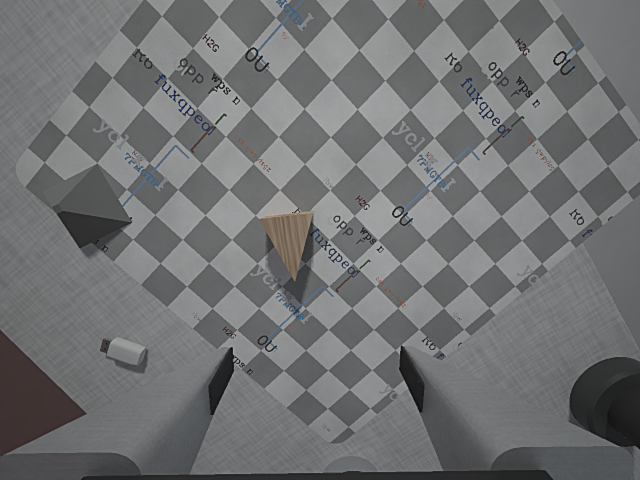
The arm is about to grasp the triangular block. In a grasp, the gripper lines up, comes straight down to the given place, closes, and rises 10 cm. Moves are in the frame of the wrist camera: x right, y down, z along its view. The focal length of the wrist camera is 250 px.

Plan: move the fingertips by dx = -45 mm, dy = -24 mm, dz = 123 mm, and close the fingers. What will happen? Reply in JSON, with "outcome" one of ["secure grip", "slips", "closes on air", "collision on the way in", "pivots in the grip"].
{"outcome": "secure grip"}

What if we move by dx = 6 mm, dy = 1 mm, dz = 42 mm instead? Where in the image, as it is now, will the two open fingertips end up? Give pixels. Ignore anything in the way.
(268, 327) and (387, 326)

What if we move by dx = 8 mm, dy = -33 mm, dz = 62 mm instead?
(277, 266) and (381, 266)
